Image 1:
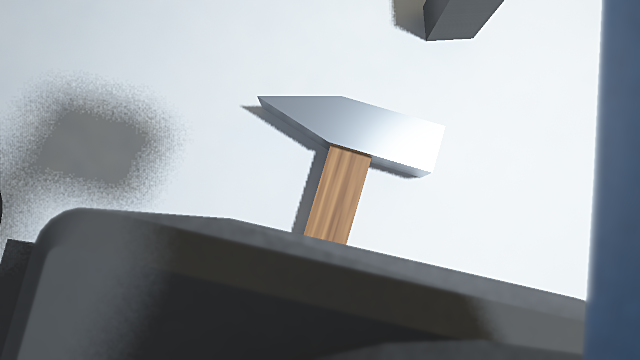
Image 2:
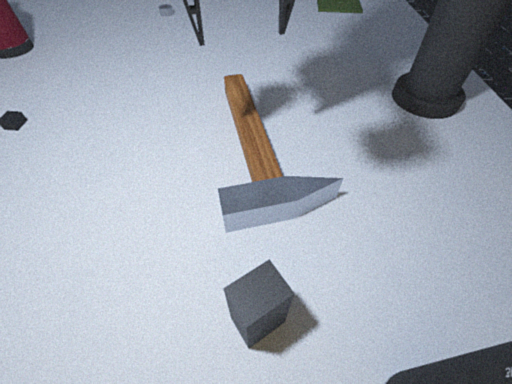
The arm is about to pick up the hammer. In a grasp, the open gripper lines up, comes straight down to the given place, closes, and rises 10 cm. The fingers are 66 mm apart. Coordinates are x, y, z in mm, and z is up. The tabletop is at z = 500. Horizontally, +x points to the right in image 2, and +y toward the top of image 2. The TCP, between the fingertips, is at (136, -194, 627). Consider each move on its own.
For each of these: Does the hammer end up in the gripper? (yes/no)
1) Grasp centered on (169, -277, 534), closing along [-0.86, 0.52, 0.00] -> no
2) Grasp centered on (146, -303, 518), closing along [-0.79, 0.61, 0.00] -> no
